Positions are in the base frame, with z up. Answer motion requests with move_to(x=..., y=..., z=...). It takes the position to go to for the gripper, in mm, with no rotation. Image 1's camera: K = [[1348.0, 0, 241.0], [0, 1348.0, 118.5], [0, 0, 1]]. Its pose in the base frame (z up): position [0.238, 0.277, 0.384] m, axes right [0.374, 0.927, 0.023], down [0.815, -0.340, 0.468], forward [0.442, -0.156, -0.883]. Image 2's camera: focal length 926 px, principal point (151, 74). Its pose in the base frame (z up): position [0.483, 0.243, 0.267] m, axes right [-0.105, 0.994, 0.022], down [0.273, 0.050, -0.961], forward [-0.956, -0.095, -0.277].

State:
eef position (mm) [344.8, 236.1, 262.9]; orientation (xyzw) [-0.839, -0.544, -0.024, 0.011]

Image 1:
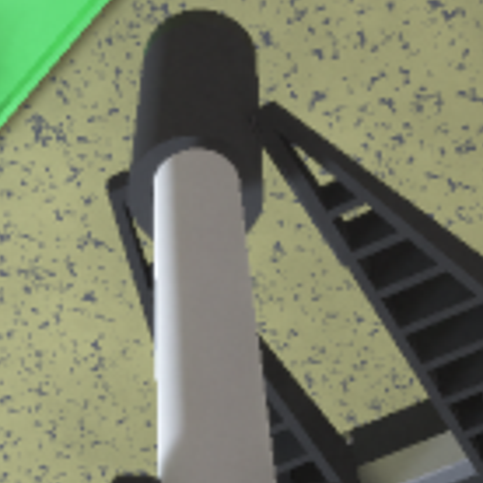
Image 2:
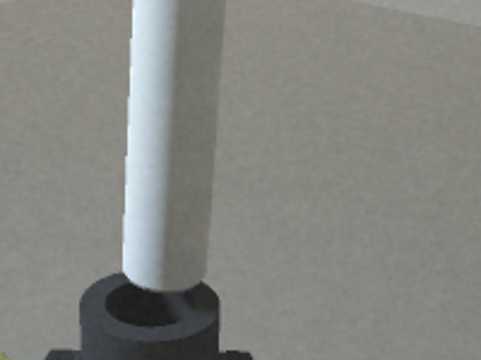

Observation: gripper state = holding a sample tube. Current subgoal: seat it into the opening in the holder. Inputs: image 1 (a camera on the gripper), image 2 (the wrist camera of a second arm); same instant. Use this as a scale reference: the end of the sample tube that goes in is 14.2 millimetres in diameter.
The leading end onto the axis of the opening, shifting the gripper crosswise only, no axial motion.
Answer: move_to(x=349.0, y=234.2, z=262.9)
